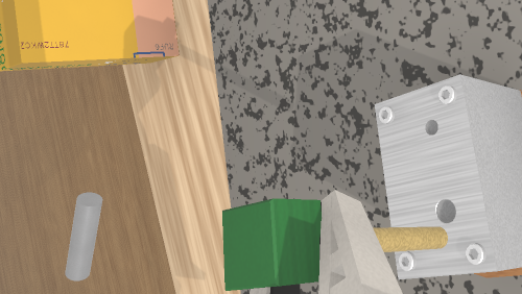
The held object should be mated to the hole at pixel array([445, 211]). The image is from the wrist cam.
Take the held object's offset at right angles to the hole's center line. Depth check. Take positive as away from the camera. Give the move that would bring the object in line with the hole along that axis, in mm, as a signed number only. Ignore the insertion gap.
+6.6
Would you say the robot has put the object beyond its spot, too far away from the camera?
No
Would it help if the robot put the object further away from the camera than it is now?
Yes
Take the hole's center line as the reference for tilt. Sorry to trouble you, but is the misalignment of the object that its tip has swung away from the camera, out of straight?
Yes
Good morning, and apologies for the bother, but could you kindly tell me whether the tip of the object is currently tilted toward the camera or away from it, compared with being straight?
Away
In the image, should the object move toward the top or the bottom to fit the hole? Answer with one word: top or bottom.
top
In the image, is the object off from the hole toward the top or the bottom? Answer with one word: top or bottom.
bottom
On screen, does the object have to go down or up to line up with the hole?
Up
